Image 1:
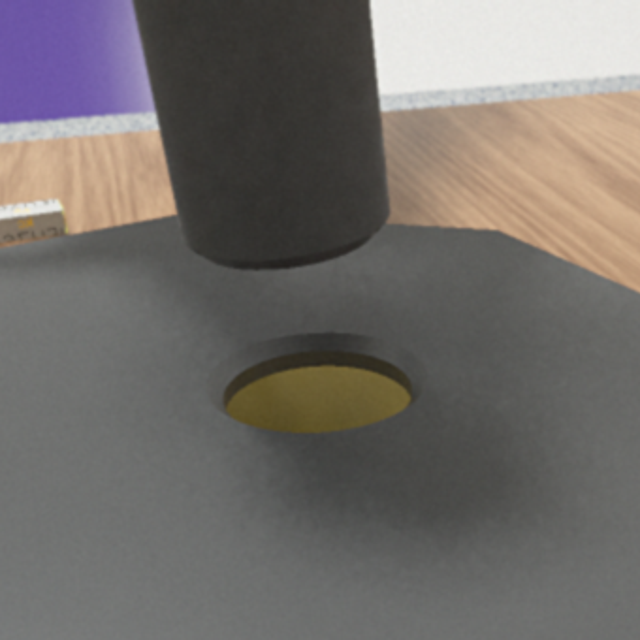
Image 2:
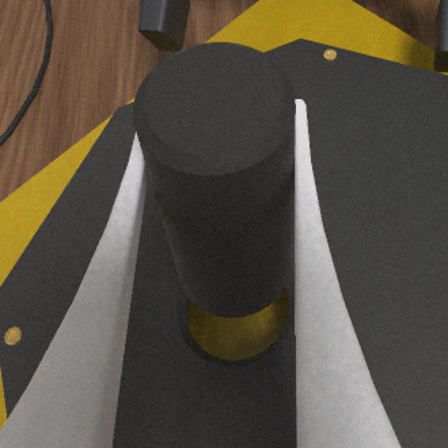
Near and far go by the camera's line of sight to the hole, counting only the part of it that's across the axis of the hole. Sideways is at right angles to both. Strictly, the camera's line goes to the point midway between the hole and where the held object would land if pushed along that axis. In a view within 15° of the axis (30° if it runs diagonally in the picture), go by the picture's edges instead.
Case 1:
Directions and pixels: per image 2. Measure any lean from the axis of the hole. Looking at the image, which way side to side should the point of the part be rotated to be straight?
Right
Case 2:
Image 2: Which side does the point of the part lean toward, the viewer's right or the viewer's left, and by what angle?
The viewer's left, 4°
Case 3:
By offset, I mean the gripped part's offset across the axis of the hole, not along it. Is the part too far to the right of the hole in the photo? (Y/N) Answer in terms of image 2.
Y
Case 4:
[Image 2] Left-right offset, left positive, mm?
-2.8 mm
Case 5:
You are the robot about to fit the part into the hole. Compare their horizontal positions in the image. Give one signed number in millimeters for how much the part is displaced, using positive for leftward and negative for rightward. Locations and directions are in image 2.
-2.8 mm
